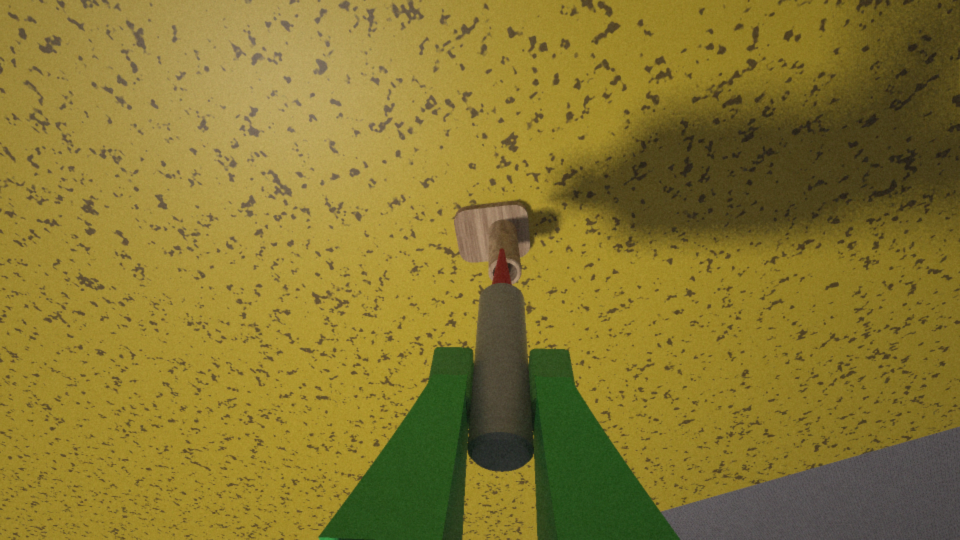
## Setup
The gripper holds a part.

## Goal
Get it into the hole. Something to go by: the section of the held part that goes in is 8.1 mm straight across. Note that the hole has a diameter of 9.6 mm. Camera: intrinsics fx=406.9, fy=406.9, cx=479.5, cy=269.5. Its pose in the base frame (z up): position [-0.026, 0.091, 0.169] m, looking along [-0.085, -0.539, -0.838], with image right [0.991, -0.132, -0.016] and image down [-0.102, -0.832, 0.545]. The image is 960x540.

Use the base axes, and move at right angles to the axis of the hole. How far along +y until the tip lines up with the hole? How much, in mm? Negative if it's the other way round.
-11.4
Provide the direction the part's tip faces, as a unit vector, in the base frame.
[0.04, 0.03, -1.00]
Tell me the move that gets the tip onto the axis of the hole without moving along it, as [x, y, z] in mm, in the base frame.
[0.1, -11.4, 0.0]
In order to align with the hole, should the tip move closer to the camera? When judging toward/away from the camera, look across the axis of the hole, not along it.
No
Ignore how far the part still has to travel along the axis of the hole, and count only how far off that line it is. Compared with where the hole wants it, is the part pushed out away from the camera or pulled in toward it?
Pulled in
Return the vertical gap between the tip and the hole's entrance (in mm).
1.8 mm
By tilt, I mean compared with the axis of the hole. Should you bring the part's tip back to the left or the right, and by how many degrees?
The left, 2.0°
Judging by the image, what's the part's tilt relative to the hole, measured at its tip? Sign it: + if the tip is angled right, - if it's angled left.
2.0°
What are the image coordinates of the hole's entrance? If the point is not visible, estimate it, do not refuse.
(505, 272)
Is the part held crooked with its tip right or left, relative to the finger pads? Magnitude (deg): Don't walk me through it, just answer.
0.0°
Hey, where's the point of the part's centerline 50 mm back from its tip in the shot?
(501, 349)
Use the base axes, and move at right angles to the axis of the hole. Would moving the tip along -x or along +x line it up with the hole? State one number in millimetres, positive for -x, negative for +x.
-0.1
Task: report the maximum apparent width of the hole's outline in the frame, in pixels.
25 px
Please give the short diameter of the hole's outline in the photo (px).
20 px
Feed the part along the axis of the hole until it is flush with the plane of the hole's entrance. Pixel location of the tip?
(501, 247)
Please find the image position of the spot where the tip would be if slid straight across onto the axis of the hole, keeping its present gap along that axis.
(505, 275)
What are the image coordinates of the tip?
(502, 250)
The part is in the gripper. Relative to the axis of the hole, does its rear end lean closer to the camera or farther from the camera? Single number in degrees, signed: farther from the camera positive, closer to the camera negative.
1.7
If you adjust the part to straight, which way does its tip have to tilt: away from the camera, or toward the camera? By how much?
Away from the camera, 1.7 degrees
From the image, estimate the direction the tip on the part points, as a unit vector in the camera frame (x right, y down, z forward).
[0.05, -0.57, 0.82]
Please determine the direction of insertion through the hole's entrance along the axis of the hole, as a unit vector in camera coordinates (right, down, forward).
[0.02, -0.55, 0.84]
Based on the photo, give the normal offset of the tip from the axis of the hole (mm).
11.4 mm
